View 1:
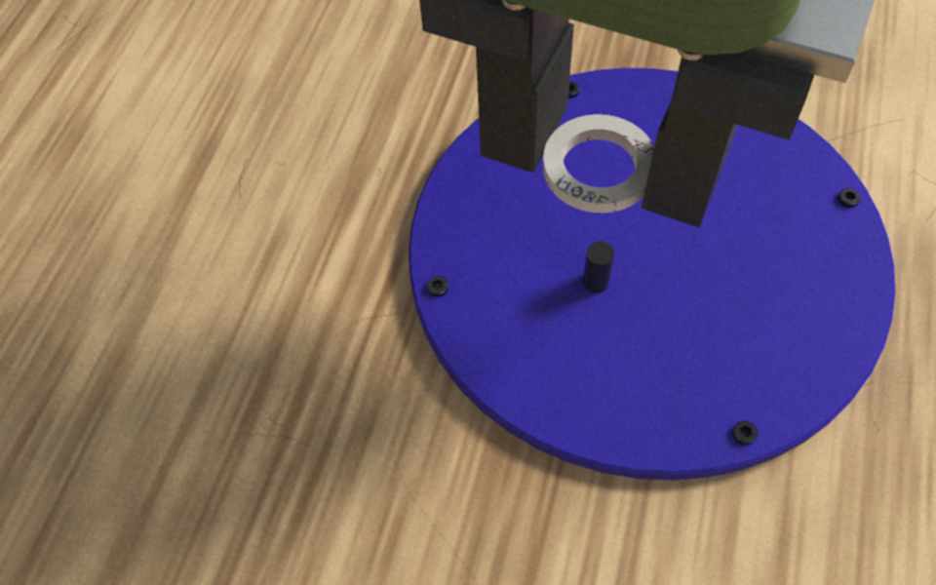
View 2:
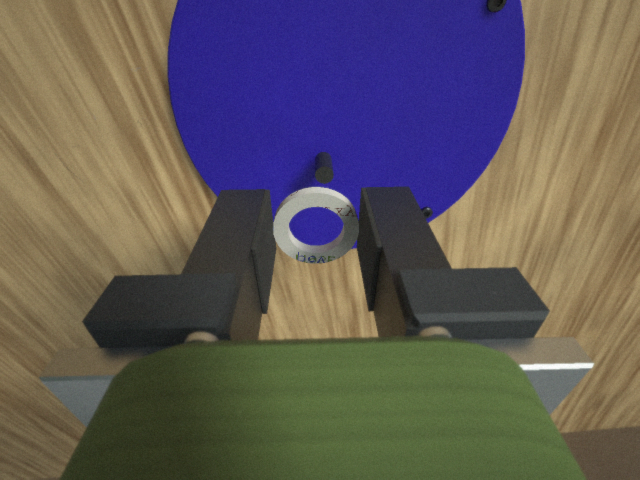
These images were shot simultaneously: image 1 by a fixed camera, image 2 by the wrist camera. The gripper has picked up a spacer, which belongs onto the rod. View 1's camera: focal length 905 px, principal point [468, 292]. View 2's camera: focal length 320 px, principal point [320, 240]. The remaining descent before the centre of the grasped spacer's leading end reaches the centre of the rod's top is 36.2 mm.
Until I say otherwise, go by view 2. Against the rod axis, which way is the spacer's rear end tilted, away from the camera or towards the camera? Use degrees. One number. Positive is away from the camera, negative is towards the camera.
0.0
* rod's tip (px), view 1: [600, 252]
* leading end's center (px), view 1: [598, 168]
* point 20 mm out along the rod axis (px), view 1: [607, 211]
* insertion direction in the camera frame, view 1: [0.04, 0.50, 0.86]
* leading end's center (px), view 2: [316, 224]
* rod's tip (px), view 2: [324, 175]
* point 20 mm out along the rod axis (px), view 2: [326, 199]
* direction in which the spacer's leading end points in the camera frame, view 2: [-0.02, -0.60, 0.80]
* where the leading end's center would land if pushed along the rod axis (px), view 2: [315, 175]
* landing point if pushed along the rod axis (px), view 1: [587, 248]
